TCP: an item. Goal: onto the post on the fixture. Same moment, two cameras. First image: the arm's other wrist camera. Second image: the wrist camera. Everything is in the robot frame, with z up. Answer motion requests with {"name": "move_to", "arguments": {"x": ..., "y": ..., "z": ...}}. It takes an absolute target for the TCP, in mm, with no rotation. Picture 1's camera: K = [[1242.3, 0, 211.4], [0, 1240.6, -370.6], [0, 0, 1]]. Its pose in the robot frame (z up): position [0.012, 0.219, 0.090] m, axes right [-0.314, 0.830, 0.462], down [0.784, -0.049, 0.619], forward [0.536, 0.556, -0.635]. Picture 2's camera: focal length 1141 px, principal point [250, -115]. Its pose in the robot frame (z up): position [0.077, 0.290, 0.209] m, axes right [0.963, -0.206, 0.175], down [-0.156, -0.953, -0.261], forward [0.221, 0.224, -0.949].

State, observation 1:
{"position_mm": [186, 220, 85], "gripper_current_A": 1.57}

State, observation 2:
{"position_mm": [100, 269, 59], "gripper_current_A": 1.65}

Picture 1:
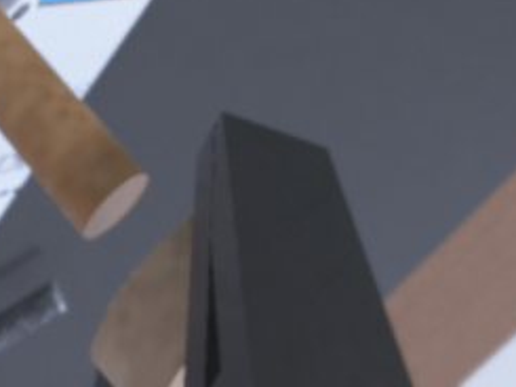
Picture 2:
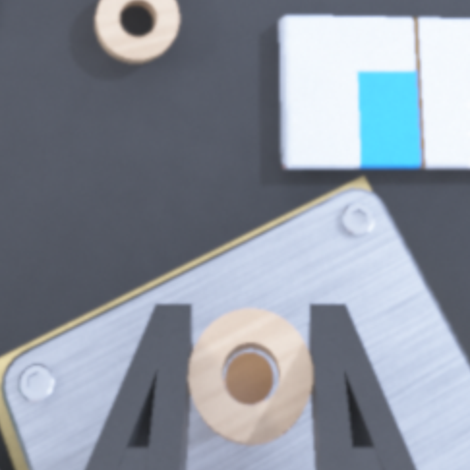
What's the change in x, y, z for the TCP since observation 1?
[-86, 49, -26]

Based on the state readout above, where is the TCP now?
[100, 269, 59]

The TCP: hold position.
{"name": "move_to", "arguments": {"x": 100, "y": 269, "z": 59}}
